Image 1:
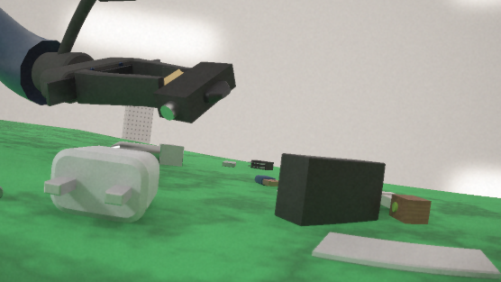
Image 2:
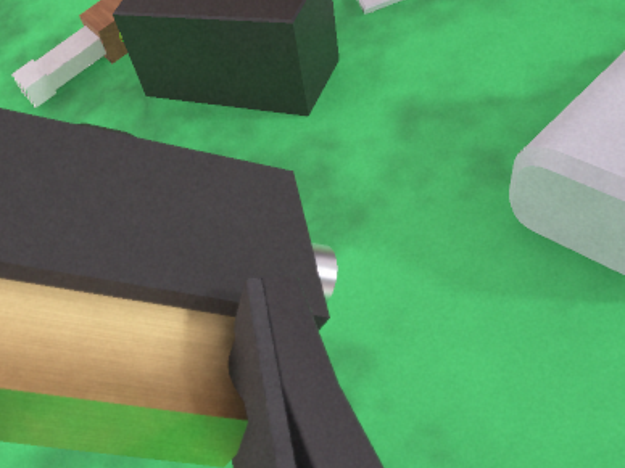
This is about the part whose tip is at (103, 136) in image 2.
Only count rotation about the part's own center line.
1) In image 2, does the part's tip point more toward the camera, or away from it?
away
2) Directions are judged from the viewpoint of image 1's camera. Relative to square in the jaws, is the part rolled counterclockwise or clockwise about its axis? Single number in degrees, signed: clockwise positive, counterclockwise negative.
-14.7
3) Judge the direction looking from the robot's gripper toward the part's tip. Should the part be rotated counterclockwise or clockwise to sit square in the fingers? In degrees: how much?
14.7° counterclockwise
